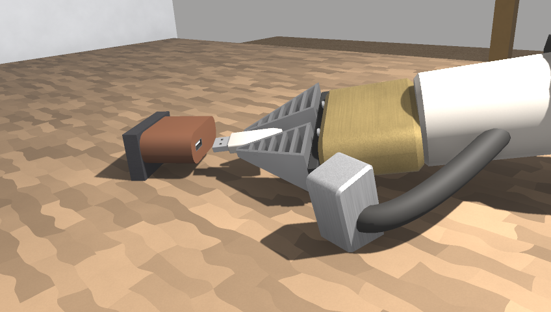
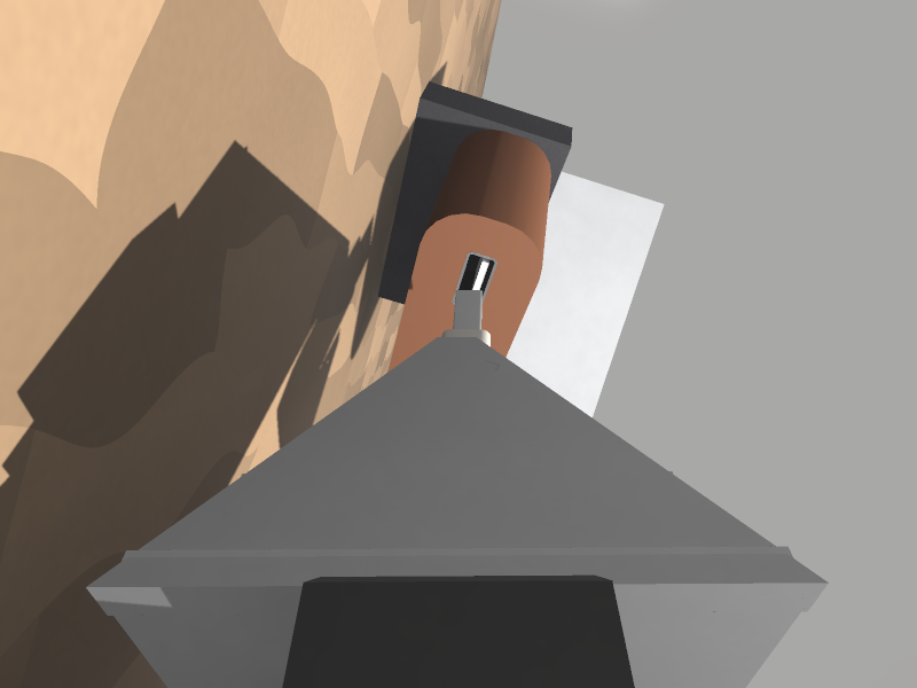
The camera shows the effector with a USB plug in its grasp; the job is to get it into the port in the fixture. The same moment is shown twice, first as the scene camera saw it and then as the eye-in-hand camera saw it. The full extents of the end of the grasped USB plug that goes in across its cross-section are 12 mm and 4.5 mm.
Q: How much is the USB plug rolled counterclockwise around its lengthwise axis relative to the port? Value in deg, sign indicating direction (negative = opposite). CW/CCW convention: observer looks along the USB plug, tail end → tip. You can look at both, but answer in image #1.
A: 15
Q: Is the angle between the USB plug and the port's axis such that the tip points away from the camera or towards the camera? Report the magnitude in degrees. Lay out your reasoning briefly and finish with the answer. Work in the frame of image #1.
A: If it were straight, the USB plug would be seen about 72° from end-on
It's seen about 70° from end-on
Its tail end leans 72 - 70 = 2° towards the camera, so its tip points away from the camera
So: Away, 2°
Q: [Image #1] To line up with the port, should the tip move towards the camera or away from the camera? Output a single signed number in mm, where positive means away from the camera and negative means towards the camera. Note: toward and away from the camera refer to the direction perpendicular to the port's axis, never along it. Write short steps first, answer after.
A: Image #1: tip at (214, 145), port at (198, 144)
Image #2: tip at (469, 315), port at (474, 282)
Let g be the gap along the axis, d the offset away from image #1's camera, and s the offset downward in image #1
s ≈ 0.4 mm
In image #1 it looks 11.1 mm out along the axis: 0.94 g + 0.35 d = 11.1
In image #2 it looks 5.8 mm out along the axis: 0.59 g + 0.73 d - 0.34 s = 5.8
Solving: g = 12.6 mm, d = -2.0 mm
So: 2.0
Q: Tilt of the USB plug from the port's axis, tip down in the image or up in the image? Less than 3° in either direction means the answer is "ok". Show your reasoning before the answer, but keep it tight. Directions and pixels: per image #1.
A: Tip at (214, 145)
30 mm back along its center line: (255, 140)
If it were straight, that would be at (255, 145)
The difference has a component of 5.0 px up in the image
At about 1.44 px/mm, that's 5.0 / 1.44 = 3.5 mm
Its tail end leans asin(3.5 / 30) = 7° that way, so its tip points down in the image
So: Down
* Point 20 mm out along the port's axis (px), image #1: (225, 144)
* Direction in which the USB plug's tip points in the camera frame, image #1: [-0.97, 0.11, 0.21]
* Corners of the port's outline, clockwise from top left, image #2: (470, 253), (495, 261), (477, 310), (454, 303)
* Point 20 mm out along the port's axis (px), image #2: (457, 351)
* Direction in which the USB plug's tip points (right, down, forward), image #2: [0.05, -0.69, 0.72]
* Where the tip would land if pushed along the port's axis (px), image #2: (478, 275)
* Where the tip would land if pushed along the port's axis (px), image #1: (197, 145)
